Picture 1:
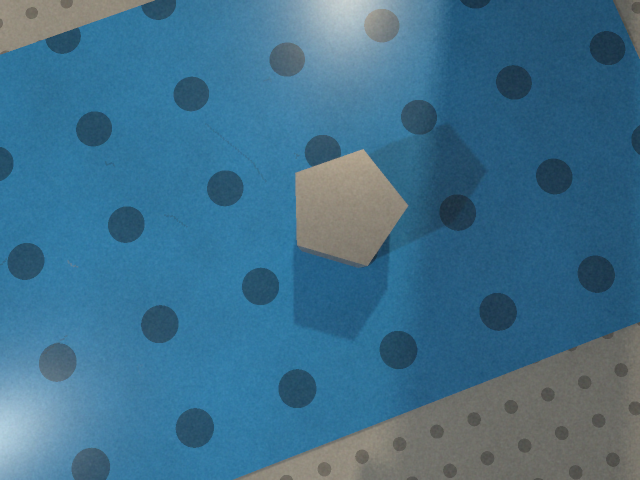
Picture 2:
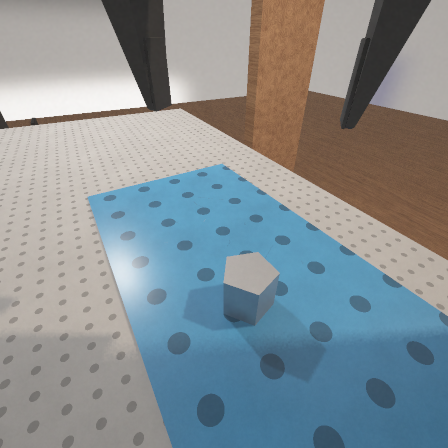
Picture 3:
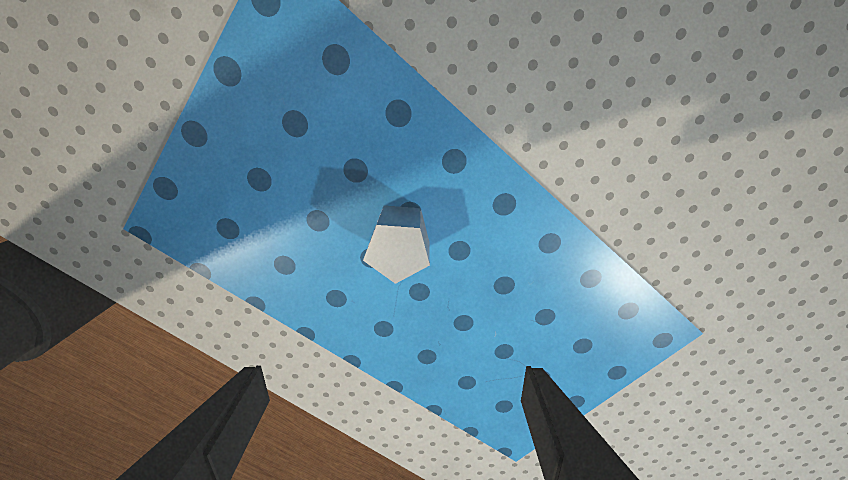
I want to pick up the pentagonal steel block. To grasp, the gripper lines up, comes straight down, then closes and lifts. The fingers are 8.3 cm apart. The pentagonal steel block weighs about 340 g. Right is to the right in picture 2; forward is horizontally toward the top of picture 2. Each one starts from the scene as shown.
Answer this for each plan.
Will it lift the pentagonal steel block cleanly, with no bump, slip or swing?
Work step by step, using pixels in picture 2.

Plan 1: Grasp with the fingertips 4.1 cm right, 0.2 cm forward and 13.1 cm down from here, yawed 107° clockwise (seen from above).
Open fingertips: (261, 333) and (307, 261)
Their height above the table: 1.6 cm
Way in: clear.
The fingers overlap it by 2.2 cm from their tips.
They only catch its edge, so the first finger pushes it aside.
Answer: No

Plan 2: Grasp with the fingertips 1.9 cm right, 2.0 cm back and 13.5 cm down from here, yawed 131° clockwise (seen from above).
Open fingertips: (212, 349) and (305, 297)
Their height above the table: 1.1 cm
Way in: clear.
The fingers overlap it by 2.6 cm from their tips.
They only catch its edge, so the first finger pushes it aside.
Answer: No

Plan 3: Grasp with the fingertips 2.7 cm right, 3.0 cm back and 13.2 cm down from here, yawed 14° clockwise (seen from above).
Open fingertips: (224, 303) and (339, 366)
Their height above the table: 1.5 cm
Way in: a finger hits the pentagonal steel block at (230, 277).
Answer: No

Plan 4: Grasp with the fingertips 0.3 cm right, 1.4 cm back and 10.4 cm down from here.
Open fingertips: (186, 271) and (306, 303)
Their height above the table: 4.2 cm
Way in: clear.
Between the pads: nothing. They close 0.5 cm short of it.
Answer: No

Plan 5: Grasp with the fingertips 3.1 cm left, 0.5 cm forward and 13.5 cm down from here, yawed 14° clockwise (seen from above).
Open fingertips: (158, 270) and (242, 316)
Their height above the table: 1.2 cm
Way in: a finger hits the pentagonal steel block at (248, 291).
Answer: No

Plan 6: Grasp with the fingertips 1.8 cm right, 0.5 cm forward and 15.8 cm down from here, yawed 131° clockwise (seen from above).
Open fingertips: (212, 332) and (291, 290)
Their height above the table: -1.2 cm
Way in: a finger hits the table at (216, 332).
Answer: No
